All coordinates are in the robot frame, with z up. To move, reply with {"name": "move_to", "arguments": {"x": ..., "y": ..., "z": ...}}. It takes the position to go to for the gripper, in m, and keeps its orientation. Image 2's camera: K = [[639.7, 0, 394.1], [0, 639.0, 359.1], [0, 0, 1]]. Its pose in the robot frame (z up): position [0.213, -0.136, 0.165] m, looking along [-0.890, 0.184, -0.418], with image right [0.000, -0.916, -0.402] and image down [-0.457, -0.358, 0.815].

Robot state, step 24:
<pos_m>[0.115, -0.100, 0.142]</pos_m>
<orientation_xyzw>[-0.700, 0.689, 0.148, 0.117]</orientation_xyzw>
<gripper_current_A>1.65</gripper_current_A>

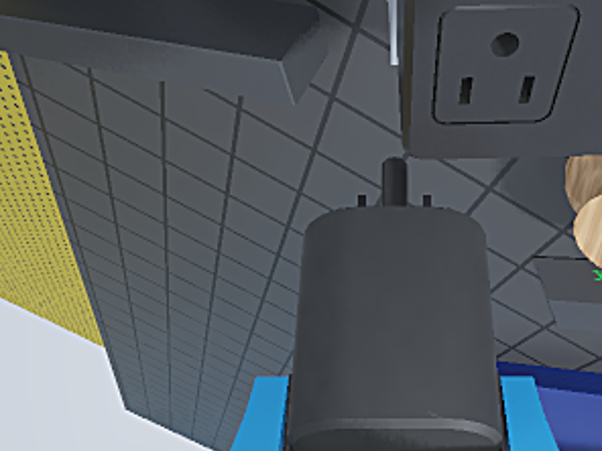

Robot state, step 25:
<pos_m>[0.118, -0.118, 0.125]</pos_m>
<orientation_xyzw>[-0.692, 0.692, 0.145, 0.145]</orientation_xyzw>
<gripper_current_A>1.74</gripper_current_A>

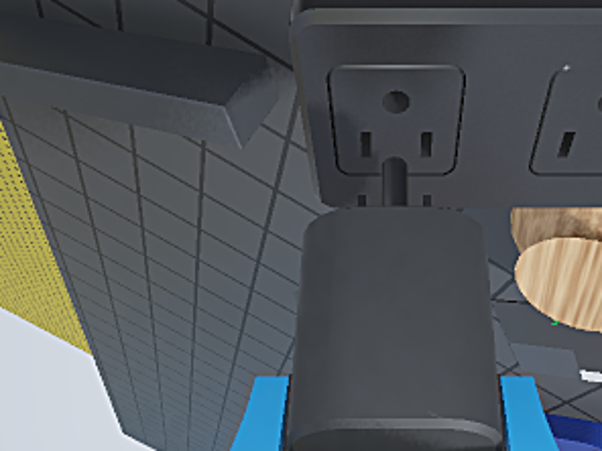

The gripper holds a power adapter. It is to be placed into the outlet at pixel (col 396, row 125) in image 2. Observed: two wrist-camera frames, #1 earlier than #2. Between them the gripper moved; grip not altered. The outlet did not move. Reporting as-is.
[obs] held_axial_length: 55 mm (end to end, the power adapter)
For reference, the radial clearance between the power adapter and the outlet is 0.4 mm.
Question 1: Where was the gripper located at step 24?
[0.115, -0.100, 0.142]
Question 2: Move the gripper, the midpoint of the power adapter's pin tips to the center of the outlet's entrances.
{"name": "move_to", "arguments": {"x": 0.118, "y": -0.112, "z": 0.110}}
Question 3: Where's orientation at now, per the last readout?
[-0.692, 0.692, 0.145, 0.145]
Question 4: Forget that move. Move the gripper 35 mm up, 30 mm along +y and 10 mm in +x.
{"name": "move_to", "arguments": {"x": 0.128, "y": -0.088, "z": 0.160}}
